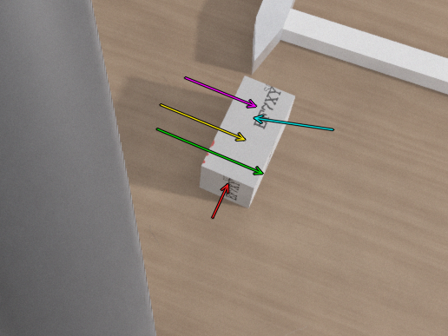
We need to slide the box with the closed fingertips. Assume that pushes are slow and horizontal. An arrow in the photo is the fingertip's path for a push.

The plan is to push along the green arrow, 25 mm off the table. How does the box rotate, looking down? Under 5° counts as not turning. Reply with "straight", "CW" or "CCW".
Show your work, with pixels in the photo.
The push goes from (157, 129) to (262, 173).
In the photo, it goes mostly right.
The center of mass is at (246, 142). Projected to the push's height, it's at (247, 138).
The push's line passes below the center of mass.
Pushing right, below the center of mass, turns it counterclockwise.
Answer: CCW
